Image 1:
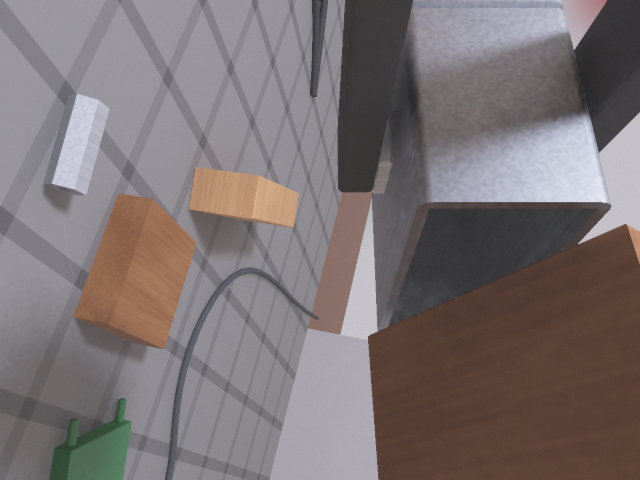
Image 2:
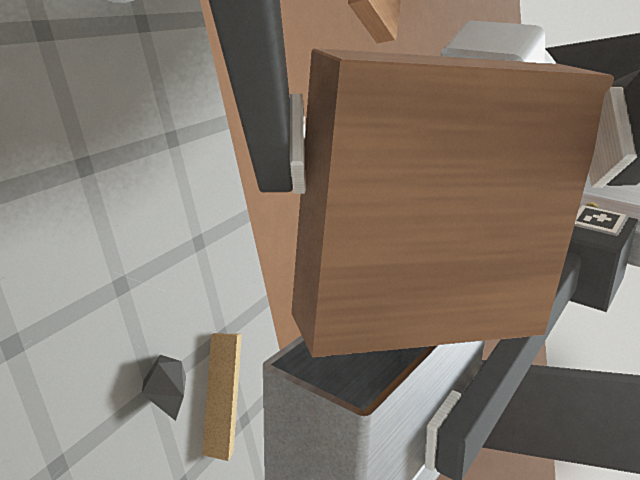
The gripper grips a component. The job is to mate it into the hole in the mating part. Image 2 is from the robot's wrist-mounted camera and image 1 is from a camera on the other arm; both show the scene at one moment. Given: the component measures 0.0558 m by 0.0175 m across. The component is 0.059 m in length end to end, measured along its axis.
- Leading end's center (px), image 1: [504, 299]
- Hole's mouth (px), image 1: [464, 288]
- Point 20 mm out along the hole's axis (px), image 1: [476, 398]
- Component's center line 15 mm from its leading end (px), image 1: [520, 380]
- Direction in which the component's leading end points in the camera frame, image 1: [-0.03, -0.88, 0.48]
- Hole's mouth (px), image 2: [391, 321]
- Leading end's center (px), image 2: [418, 325]
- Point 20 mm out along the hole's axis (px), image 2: [398, 245]
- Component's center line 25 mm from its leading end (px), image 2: [435, 224]
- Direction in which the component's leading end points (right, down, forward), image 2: [-0.09, 0.92, 0.39]
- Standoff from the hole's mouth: 2 mm
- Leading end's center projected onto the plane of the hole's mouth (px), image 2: [417, 333]
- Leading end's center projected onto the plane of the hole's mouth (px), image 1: [502, 289]
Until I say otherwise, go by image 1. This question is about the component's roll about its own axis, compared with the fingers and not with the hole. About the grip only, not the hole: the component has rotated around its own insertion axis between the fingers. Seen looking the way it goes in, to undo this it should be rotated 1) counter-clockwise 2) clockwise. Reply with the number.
2
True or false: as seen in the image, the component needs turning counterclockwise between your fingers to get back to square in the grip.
False
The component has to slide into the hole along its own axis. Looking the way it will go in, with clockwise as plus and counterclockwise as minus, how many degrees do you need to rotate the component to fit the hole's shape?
-37°
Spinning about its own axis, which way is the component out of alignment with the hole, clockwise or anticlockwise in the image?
It's out clockwise.
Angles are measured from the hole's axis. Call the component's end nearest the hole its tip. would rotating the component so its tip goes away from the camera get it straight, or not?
no
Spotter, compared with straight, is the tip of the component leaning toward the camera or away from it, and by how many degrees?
Away from the camera, 3°
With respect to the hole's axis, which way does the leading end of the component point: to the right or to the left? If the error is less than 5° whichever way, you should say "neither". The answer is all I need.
neither
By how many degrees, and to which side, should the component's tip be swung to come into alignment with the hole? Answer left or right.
3 degrees, right
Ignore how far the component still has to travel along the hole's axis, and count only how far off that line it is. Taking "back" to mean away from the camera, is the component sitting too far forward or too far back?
too far back
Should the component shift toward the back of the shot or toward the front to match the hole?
Toward the front
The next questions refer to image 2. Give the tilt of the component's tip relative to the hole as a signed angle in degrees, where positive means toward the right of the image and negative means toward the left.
-3°
